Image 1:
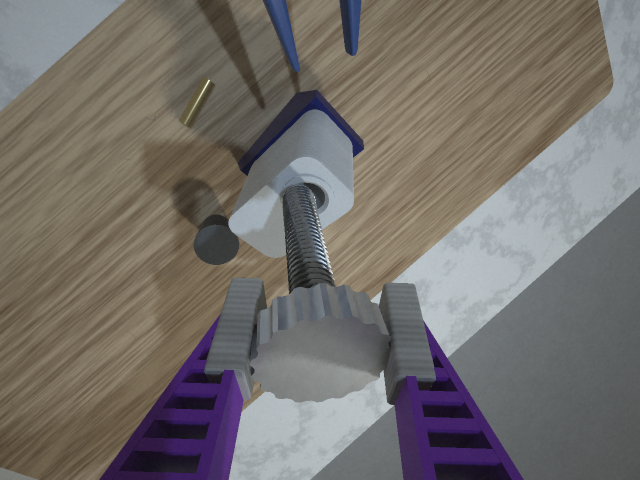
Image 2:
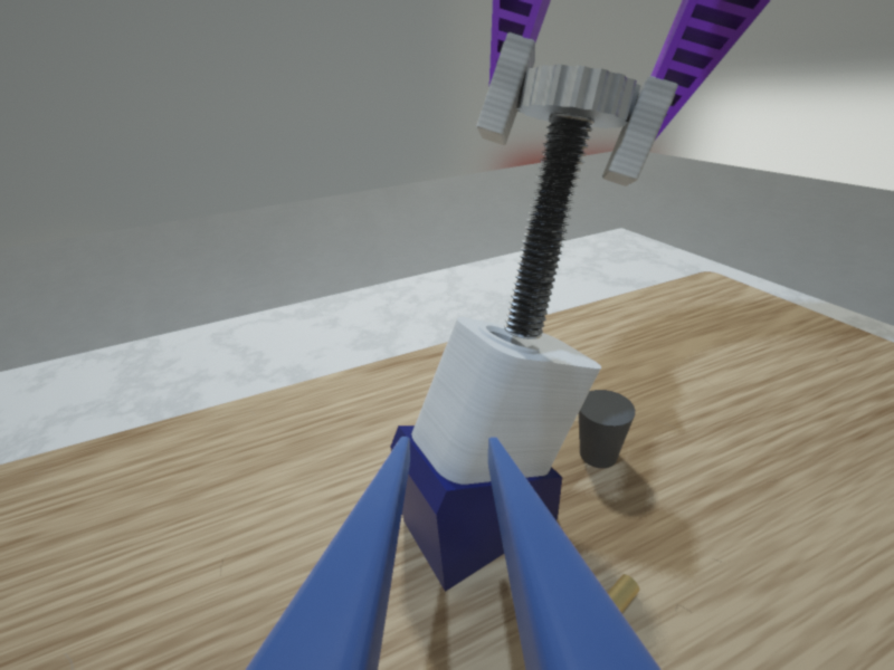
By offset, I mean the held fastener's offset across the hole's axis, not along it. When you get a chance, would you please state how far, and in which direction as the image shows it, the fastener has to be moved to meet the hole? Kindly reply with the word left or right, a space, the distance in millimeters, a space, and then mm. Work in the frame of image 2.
left 4.4 mm

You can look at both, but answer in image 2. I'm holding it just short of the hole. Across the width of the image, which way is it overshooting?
To the right.

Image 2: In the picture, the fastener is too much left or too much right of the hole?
Too much right

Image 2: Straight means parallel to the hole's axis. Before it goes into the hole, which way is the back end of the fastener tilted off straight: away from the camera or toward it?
The back end is tilted 7° toward the camera.

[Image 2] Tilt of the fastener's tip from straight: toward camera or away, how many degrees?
Away, 7°

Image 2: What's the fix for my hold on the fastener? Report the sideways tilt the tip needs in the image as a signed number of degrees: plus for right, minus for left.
-10°

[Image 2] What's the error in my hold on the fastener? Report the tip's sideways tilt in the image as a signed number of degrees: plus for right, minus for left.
10°

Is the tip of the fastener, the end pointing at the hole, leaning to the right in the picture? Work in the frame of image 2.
Yes

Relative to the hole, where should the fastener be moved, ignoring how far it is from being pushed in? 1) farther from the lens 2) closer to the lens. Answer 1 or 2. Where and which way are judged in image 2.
1

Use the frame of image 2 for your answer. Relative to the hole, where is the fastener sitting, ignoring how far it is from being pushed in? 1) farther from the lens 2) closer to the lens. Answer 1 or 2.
2
